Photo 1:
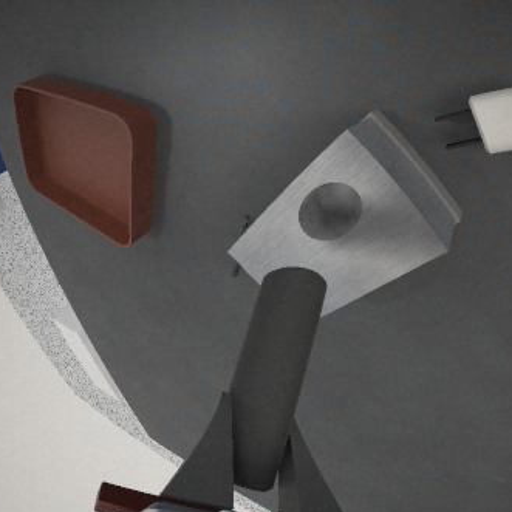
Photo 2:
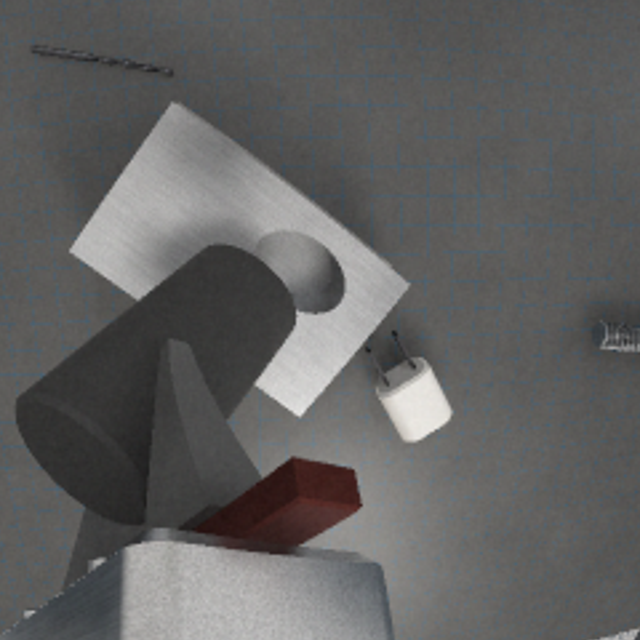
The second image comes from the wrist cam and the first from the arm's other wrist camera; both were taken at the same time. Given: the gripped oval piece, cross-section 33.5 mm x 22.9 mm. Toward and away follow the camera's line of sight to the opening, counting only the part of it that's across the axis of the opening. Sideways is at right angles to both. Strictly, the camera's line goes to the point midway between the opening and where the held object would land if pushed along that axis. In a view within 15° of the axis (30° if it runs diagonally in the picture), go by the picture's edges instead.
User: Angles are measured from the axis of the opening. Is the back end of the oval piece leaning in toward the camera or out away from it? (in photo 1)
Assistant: away
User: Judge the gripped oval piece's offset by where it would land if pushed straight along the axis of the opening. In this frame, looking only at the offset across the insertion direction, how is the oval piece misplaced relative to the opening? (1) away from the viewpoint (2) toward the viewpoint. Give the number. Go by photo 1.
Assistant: 1
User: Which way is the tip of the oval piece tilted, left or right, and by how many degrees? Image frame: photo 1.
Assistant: Left, 23 degrees
